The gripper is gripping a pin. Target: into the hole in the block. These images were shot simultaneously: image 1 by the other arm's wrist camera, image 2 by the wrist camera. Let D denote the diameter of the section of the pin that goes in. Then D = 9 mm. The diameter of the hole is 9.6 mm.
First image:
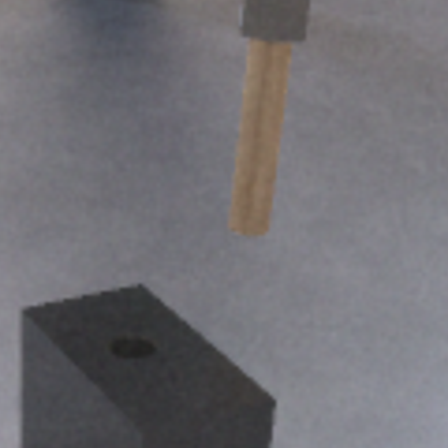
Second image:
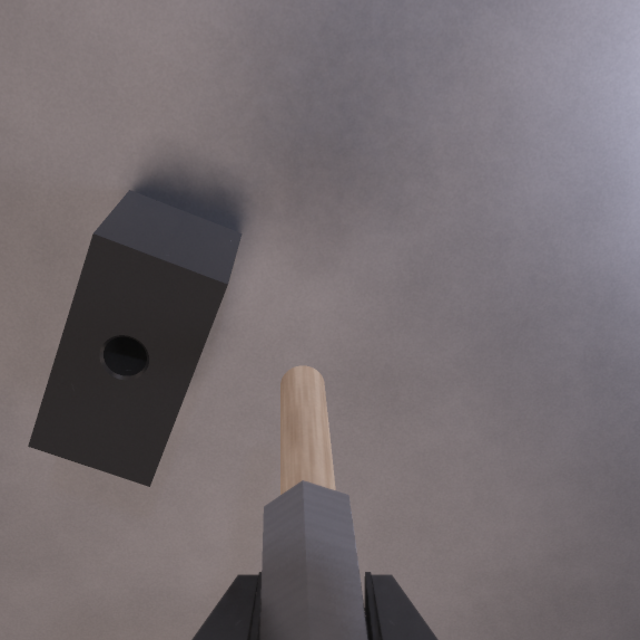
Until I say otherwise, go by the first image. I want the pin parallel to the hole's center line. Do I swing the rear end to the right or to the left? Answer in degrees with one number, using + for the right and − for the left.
-2
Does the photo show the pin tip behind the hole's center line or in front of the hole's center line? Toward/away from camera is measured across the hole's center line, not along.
behind
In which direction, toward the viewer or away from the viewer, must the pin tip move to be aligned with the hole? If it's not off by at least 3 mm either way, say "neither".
toward
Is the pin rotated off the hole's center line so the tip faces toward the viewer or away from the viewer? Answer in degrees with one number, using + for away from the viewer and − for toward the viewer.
-1
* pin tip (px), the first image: (248, 229)
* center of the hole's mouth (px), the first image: (132, 345)
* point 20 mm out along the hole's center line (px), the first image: (136, 257)
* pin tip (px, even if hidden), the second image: (302, 384)
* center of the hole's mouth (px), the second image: (124, 357)
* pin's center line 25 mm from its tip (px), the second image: (306, 450)
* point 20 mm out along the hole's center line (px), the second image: (103, 401)
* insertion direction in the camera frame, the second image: [0.00, -0.41, 0.91]
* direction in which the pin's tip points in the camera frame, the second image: [-0.04, -0.42, 0.91]
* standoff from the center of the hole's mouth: 14 mm
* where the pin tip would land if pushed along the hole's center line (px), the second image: (303, 355)
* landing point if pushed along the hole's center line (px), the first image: (243, 285)
